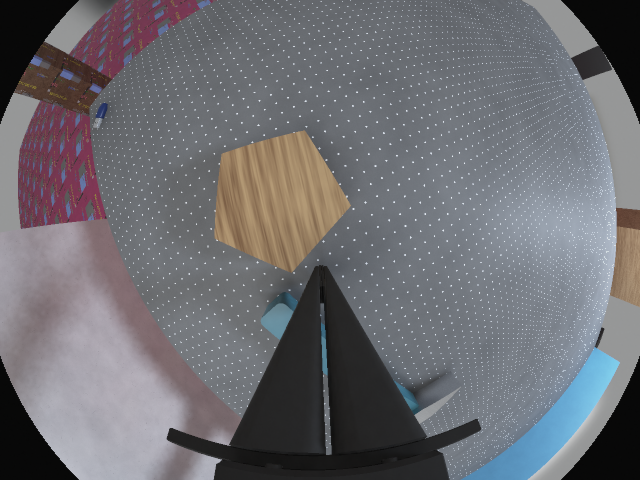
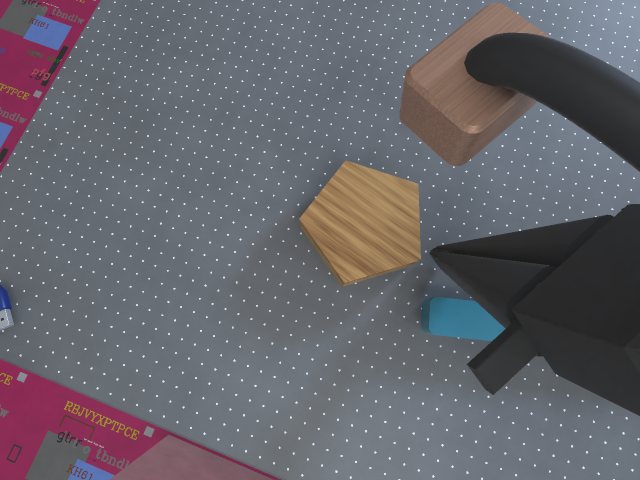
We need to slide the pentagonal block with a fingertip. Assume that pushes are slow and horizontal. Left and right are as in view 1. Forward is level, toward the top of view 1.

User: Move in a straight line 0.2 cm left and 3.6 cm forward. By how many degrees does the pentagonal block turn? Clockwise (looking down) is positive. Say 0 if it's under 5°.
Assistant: -12

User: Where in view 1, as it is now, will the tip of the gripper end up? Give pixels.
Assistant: (317, 221)

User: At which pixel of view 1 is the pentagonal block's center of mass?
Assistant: (277, 200)

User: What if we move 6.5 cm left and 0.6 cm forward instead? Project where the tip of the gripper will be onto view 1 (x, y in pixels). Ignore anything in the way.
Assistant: (232, 264)

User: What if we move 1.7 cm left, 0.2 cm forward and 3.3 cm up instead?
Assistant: (292, 287)

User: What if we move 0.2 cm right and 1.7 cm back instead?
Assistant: (323, 295)

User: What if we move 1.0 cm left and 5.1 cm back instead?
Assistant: (307, 334)
